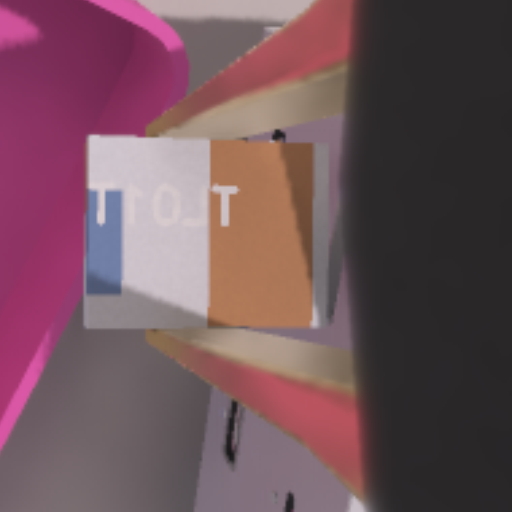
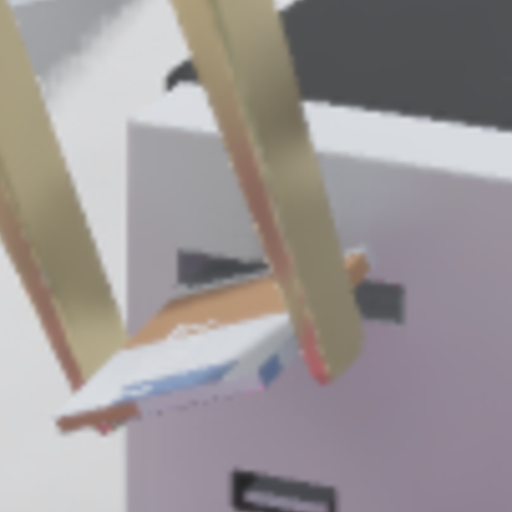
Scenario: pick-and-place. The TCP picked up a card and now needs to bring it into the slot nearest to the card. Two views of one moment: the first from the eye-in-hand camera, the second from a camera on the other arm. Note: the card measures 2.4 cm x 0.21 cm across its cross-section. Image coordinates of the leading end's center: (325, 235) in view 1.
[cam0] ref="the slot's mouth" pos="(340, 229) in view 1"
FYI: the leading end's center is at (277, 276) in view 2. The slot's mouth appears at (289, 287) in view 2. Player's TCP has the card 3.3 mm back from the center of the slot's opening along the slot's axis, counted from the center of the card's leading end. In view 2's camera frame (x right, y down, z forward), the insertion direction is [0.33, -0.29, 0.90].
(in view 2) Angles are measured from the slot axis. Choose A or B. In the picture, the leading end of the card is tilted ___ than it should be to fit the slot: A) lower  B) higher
B

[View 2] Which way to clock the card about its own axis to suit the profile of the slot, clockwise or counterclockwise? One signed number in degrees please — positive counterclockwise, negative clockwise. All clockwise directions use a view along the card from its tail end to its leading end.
-23

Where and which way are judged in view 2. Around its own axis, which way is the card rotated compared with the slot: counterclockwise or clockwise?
counterclockwise

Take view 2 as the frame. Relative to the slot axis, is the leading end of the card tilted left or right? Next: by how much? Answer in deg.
left, 1°

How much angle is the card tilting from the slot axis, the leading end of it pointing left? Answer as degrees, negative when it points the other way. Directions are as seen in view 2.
1

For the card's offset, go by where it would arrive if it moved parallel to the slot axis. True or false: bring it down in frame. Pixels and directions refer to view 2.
True
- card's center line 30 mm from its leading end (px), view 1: (101, 232)
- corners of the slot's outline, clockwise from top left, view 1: (351, 131), (365, 141), (331, 323), (318, 309)
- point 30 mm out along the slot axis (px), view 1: (125, 228)
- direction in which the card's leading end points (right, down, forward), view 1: [0.97, 0.01, 0.25]
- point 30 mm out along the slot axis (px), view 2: (176, 387)
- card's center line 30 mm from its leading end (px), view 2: (165, 394)
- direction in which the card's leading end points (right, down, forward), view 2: [0.32, -0.35, 0.88]
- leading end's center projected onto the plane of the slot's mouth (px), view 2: (288, 266)
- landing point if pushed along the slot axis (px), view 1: (348, 235)
